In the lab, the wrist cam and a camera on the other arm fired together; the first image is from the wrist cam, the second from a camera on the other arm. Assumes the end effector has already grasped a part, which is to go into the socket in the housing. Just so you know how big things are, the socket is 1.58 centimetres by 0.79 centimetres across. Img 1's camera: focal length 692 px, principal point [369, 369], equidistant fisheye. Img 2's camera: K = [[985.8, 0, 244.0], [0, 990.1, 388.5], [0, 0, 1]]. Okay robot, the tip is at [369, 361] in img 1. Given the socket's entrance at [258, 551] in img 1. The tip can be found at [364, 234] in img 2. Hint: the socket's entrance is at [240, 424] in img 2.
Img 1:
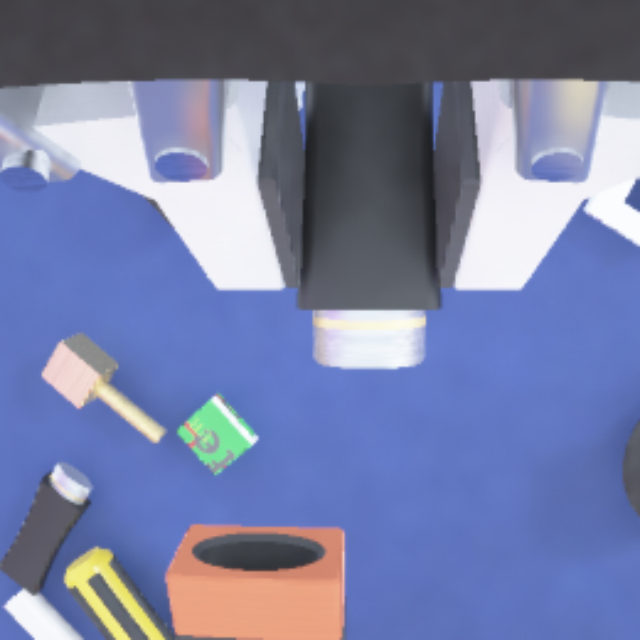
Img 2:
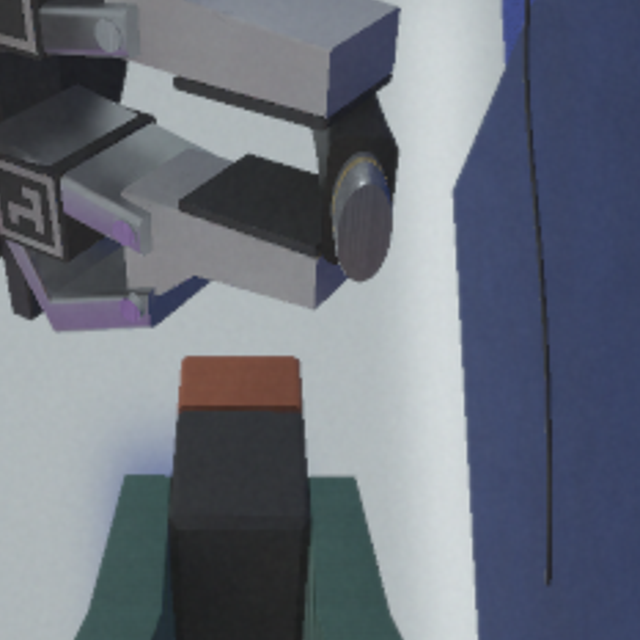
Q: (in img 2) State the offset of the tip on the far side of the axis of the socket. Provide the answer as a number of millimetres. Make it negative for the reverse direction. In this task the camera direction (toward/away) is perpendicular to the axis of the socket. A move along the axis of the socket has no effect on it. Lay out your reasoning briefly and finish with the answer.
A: Img 2: tip at [364, 234], socket at [240, 424]
Img 1: tip at [369, 361], socket at [258, 551]
Let g be the gap along the axis, d the offset away from img 2's camera, and s the offset to the right in img 2
s ≈ 17.4 mm
In img 2 it looks 24.5 mm out along the axis: 0.66 g - 0.74 d + 0.08 s = 24.5
In img 1 it looks 24.6 mm out along the axis: 0.86 g + 0.15 d + 0.49 s = 24.6
Solving: g = 20.9 mm, d = -12.6 mm
So: -12.6
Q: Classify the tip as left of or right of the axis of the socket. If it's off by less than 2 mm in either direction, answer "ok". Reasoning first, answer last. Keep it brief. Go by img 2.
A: Tip at [364, 234], socket at [240, 424]
Gap along the axis ≈ 20.9 mm
Pushed straight in, it lands at [381, 330]
Its miss has a component of 147.8 px right
Scale that way ≈ 8.52 px/mm
Offset = 147.8 / 8.52 = 17.3 mm
So: right
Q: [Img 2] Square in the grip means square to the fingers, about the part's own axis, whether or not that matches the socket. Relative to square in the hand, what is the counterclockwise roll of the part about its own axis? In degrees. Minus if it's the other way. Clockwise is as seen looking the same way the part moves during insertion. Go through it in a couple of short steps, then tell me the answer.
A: Across its tip, its midline runs from [337, 234] to [391, 235]
Square in the fingers, that would run from [337, 234] to [391, 235]
So it's rolled about 0°
So: 0
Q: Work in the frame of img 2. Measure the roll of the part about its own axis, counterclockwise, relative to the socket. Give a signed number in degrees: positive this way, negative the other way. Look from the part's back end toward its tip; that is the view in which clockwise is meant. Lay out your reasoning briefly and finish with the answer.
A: Across its tip, its midline runs from [337, 234] to [391, 235]
Matched to the socket, that would run from [337, 234] to [391, 235]
So it's rolled about 0°
So: 0
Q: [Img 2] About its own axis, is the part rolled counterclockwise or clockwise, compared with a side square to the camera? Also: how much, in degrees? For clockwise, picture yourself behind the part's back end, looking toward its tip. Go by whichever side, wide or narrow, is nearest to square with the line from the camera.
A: counterclockwise, 14°
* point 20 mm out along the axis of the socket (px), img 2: [241, 327]
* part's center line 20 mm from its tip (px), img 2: [351, 163]
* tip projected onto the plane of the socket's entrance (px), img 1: [369, 497]
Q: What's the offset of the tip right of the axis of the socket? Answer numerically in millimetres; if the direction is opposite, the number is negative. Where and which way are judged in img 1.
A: 15.6
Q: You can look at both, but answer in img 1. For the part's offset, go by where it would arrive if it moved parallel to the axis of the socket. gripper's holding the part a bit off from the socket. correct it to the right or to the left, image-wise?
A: to the left
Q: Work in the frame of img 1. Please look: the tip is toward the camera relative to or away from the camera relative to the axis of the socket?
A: away
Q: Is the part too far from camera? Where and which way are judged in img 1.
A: Yes
